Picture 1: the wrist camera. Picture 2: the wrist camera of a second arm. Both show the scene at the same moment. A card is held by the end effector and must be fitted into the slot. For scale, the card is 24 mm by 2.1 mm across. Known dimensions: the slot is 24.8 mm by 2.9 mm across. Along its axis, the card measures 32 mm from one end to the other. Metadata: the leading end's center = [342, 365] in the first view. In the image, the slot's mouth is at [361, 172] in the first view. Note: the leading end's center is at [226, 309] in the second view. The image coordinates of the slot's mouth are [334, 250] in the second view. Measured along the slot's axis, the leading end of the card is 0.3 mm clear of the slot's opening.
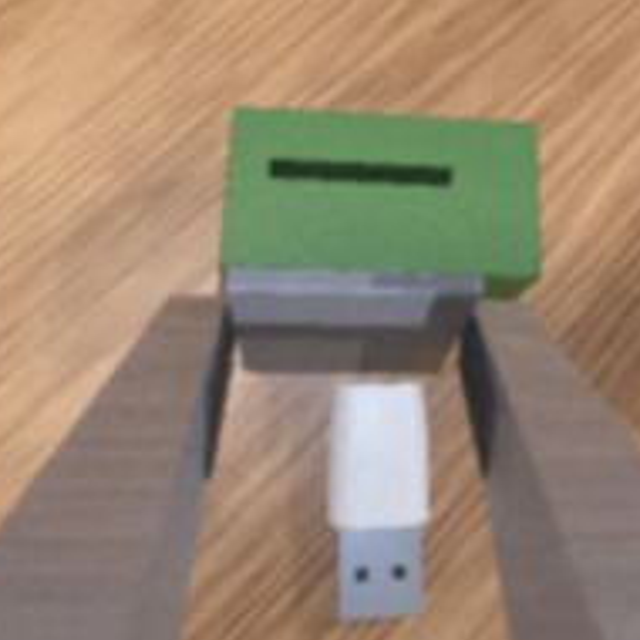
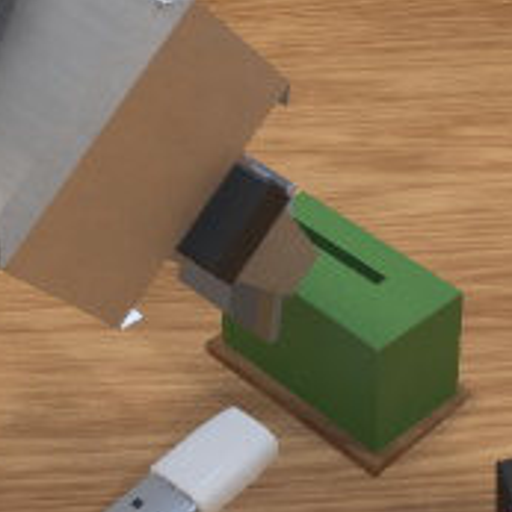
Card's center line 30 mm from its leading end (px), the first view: [355, 287]
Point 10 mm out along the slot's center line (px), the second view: [334, 208]
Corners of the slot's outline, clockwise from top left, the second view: [283, 224], [294, 217], [387, 278], [376, 285]
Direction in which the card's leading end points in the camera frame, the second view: [-0.15, 0.85, 0.50]
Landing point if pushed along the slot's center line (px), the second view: [226, 311]
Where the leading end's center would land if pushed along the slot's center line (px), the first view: [342, 366]

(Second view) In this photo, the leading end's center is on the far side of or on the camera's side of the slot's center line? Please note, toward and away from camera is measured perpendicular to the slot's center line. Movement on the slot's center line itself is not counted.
Camera's side

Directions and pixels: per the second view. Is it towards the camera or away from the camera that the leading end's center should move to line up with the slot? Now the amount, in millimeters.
Away, 15.7 mm

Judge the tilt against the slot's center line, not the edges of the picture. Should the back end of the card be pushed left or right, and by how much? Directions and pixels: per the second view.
Left, 7°

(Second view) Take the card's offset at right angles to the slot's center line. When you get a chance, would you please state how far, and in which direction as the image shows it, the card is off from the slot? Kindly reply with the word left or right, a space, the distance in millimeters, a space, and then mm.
left 19.7 mm

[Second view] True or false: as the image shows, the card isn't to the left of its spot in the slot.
False

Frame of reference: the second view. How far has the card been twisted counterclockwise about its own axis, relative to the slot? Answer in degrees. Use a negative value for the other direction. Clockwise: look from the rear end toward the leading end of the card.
1

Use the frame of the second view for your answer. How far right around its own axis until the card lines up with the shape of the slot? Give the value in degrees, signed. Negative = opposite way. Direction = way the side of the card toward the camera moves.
-1

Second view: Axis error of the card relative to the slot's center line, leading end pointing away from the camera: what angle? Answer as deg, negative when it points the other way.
-6

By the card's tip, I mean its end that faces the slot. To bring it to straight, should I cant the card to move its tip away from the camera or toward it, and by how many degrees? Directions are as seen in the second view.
Tip away from the camera, 6°

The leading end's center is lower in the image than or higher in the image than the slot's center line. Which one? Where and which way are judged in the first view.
Lower

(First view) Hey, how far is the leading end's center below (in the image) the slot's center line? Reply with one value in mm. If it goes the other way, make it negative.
25.1
